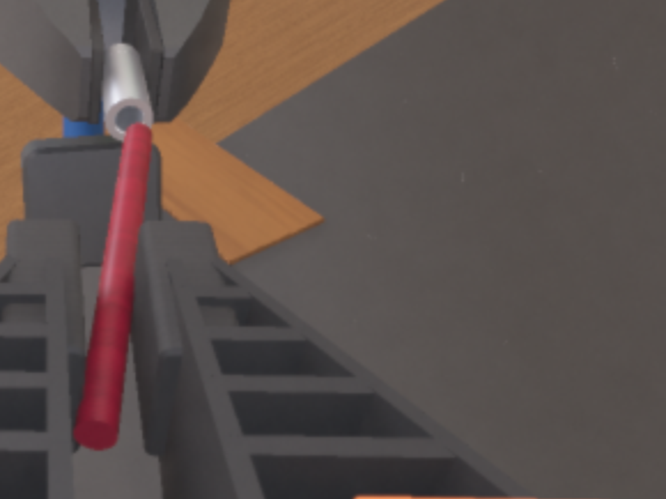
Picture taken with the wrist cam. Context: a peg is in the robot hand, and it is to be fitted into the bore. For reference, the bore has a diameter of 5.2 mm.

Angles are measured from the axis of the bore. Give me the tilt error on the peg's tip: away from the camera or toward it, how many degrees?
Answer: Away from the camera, 3°

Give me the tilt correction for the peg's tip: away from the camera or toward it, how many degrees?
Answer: Toward the camera, 3°

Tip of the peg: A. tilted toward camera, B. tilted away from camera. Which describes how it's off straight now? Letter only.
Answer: B

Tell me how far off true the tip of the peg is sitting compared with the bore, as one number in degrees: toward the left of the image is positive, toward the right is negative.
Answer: -8°

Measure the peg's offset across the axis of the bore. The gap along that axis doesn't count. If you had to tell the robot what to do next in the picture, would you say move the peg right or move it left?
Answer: I'd say move it left.

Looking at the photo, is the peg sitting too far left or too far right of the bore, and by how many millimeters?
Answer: Too far right, 1.1 mm

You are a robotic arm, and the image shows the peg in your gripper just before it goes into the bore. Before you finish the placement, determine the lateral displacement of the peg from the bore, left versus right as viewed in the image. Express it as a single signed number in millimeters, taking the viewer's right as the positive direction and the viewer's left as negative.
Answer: +1.1 mm

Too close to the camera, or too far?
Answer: Too close.

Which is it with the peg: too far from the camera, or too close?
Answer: Too close to the camera, 2.4 mm.
